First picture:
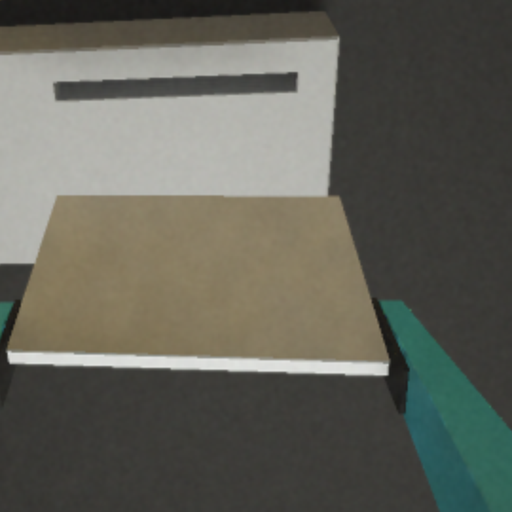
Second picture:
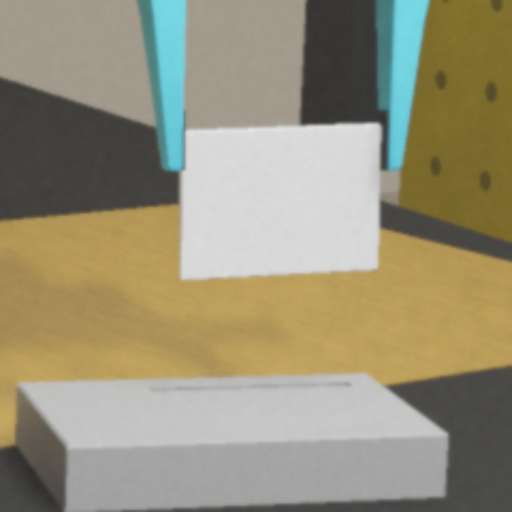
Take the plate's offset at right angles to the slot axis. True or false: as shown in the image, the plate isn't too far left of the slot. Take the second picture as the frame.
True
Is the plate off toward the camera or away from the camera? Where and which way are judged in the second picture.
toward the camera
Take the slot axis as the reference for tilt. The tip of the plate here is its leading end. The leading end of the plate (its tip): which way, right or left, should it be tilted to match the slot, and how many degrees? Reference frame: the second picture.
Left, 2°
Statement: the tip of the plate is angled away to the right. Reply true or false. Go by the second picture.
true
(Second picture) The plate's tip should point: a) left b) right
a
